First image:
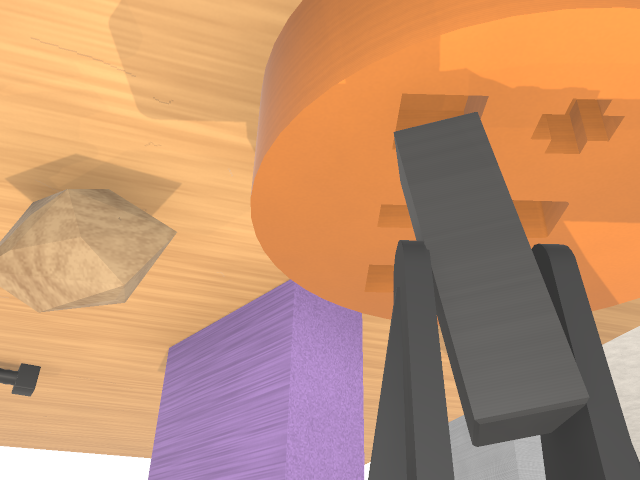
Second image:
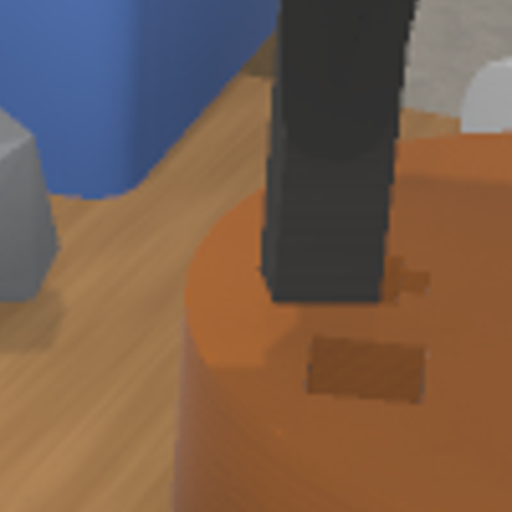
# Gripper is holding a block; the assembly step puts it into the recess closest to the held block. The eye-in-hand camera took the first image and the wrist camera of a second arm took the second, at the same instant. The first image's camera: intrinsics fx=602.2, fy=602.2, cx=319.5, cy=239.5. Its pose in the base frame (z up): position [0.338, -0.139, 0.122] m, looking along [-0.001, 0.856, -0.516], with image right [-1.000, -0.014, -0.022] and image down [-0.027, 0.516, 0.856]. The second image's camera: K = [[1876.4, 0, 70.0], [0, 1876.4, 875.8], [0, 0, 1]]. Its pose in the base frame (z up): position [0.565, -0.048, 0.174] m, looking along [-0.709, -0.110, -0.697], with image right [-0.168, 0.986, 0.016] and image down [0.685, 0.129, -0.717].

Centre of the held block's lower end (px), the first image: (435, 146)
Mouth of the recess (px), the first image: (437, 124)
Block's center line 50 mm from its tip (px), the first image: (523, 414)
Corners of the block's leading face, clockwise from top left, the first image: (396, 131), (473, 112), (471, 160), (402, 177)
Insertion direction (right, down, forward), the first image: [0.02, -0.86, 0.52]
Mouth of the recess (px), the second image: (366, 369)
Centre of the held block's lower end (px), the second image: (318, 289)
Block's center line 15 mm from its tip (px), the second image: (328, 179)
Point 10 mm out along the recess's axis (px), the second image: (375, 305)
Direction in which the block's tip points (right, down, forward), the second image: [-0.01, 0.82, 0.57]
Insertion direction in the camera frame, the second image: [-0.02, 0.72, 0.70]
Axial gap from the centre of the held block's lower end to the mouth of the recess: 13 mm
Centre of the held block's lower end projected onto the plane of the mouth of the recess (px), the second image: (308, 373)
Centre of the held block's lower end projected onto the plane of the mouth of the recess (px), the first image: (430, 95)
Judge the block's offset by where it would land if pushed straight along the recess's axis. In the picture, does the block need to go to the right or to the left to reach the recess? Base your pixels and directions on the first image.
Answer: It needs to go to the right.
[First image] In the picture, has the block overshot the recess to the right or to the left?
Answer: It has overshot to the left.
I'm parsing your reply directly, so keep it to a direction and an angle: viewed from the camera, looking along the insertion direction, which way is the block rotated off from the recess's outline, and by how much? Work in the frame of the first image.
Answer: counterclockwise 12°
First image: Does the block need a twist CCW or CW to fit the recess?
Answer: It needs a 12° twist CW.
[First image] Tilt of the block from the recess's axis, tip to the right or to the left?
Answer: Left
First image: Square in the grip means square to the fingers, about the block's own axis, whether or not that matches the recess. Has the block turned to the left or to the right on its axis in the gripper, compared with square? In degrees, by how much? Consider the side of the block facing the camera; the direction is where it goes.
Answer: Left, 12°
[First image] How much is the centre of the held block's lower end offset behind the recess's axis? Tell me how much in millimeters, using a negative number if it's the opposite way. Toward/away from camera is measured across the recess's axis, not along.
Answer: -9
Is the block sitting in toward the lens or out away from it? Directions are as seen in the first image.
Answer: in
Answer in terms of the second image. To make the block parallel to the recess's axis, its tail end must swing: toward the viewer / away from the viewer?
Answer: Toward
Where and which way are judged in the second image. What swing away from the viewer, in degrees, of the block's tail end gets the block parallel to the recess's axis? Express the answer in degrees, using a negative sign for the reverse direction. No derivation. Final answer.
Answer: -9
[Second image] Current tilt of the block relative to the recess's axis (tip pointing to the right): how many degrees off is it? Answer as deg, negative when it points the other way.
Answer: 2
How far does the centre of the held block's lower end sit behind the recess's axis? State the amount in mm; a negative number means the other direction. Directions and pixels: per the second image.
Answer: -3
